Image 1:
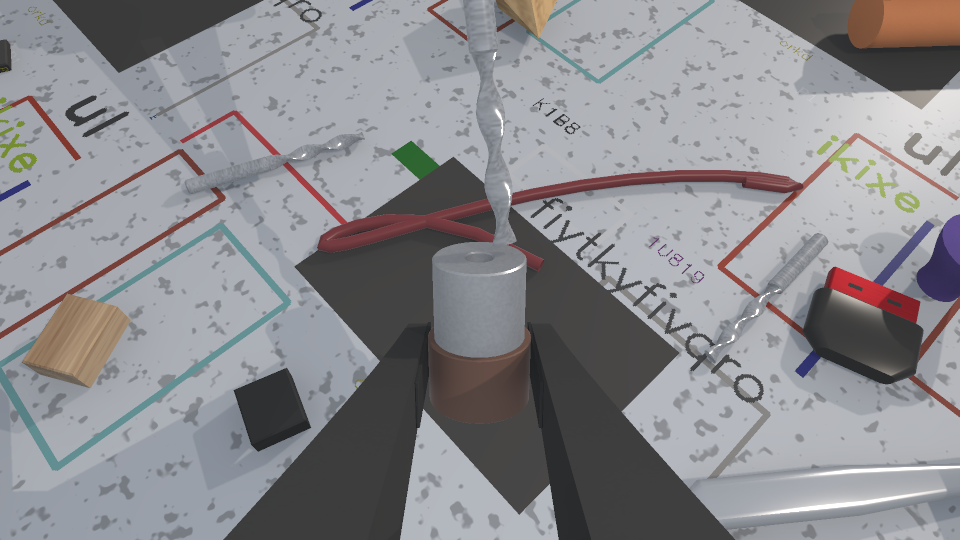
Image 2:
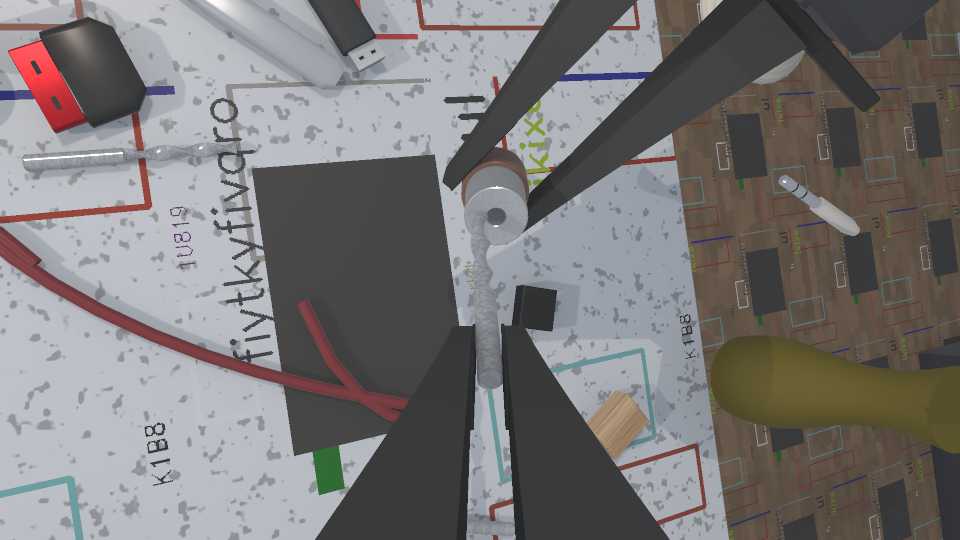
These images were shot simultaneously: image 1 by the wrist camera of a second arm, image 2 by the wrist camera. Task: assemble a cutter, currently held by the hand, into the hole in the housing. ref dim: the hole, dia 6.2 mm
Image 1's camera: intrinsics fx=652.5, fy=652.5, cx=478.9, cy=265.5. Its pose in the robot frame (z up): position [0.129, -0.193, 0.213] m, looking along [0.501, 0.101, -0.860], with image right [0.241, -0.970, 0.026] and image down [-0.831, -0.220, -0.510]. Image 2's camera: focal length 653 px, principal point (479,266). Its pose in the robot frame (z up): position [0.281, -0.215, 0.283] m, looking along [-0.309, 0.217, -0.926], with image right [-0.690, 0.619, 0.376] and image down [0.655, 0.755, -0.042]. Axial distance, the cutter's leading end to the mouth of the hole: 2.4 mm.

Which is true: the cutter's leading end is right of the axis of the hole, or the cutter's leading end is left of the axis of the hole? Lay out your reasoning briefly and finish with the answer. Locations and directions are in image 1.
Leading end at (504,243), hole at (479,256)
Gap along the axis ≈ 2.4 mm
Pushed straight in, it lands at (504,253)
Its miss has a component of 25.1 px right
Scale that way ≈ 4.54 px/mm
Offset = 25.1 / 4.54 = 5.5 mm
Final answer: right

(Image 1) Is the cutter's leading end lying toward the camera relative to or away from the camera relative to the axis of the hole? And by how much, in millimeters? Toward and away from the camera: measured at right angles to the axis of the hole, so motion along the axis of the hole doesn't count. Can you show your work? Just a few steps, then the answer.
Image 1: leading end at (504,243), hole at (479,256)
Image 2: leading end at (478,214), hole at (496,217)
Let g be the gap along the axis, d the offset away from image 1's camera, and s the offset to the right in image 1
s ≈ 5.5 mm
In image 1 it looks 3.0 mm out along the axis: 0.93 g + 0.35 d - 0.01 s = 3.0
In image 2 it looks -5.5 mm across the axis (right is positive): -0.71 d - 0.71 s = -5.5
Solving: g = 2.4 mm, d = 2.2 mm
Final answer: away, 2.2 mm

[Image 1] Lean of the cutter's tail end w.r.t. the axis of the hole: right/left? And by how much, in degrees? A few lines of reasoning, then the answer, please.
Leading end at (504,243)
30 mm back along its center line: (489,104)
If it were straight, that would be at (506,104)
The difference has a component of 17.1 px left
At about 4.87 px/mm, that's 17.1 / 4.87 = 3.5 mm
Its tail end leans asin(3.5 / 30) = 7° that way, so its leading end points right
Final answer: left, 7°

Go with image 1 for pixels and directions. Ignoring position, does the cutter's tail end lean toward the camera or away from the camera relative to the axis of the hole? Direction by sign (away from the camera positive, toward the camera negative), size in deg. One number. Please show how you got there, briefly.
Leading end at (504,243)
30 mm back along its center line: (489,104)
If it were straight, that would be at (506,104)
The difference has a component of 1.3 px away from the camera
At about 0.67 px/mm, that's 1.3 / 0.67 = 1.9 mm
Its tail end leans asin(1.9 / 30) = 4° that way, so its leading end points toward the camera
Final answer: 4
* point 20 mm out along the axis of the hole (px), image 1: (479,166)
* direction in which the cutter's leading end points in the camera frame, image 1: [0.12, 0.95, 0.30]
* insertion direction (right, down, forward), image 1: [0.00, 0.93, 0.37]
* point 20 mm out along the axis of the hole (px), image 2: (497,245)
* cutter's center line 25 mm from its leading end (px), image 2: (481,260)
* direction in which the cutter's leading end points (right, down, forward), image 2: [-0.04, -0.59, 0.81]
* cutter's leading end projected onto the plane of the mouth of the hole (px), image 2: (478,211)

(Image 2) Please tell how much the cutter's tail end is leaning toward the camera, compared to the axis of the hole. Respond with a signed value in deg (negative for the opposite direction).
-7
